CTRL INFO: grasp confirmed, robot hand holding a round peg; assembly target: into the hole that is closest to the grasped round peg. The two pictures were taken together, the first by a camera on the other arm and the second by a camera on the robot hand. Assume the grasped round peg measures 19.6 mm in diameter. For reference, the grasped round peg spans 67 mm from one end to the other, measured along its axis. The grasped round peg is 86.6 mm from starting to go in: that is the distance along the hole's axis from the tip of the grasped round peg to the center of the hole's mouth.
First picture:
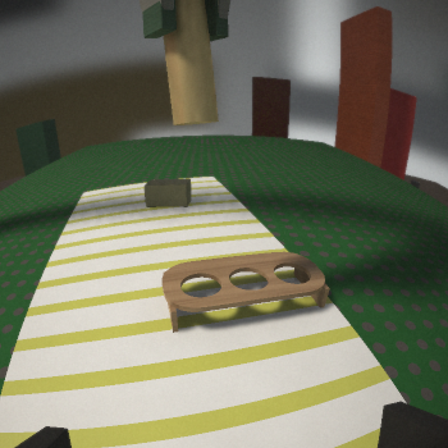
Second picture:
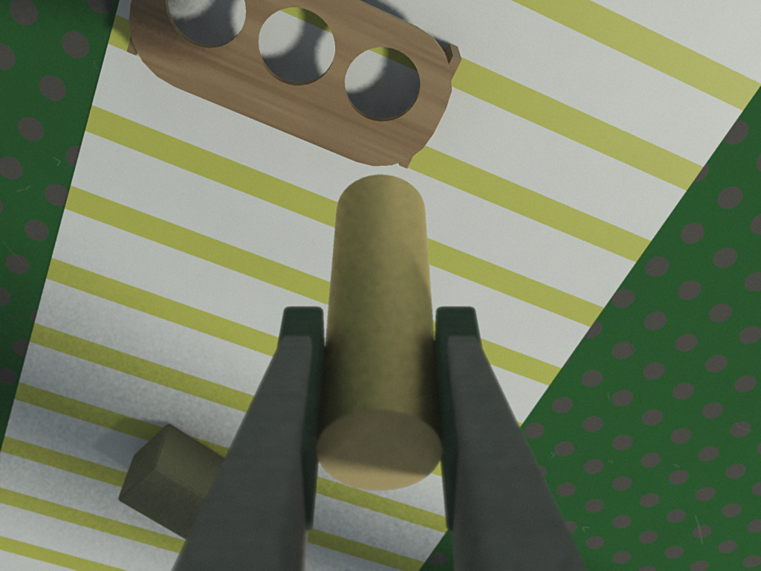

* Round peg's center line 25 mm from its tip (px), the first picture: (190, 70)
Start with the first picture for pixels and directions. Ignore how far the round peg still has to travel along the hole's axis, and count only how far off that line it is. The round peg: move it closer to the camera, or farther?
Closer
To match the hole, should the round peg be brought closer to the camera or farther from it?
Closer
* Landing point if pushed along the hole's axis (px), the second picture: (380, 87)
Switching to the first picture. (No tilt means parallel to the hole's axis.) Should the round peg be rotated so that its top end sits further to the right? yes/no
yes
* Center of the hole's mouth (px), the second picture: (382, 85)
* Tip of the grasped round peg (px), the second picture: (380, 212)
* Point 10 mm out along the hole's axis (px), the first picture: (200, 269)
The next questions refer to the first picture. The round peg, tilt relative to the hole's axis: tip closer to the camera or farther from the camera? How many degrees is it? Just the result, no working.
6° closer
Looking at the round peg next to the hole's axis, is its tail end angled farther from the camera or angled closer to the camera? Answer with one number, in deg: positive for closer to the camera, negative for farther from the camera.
-6
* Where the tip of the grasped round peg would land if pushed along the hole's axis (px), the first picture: (201, 283)
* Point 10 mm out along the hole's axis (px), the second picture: (382, 95)
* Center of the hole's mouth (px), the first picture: (201, 284)
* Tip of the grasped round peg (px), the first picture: (196, 123)
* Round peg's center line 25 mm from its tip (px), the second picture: (380, 284)
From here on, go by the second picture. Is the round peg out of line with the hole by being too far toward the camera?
No
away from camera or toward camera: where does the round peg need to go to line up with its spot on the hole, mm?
toward camera, 0.8 mm
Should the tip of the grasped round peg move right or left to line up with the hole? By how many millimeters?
0.6 mm right
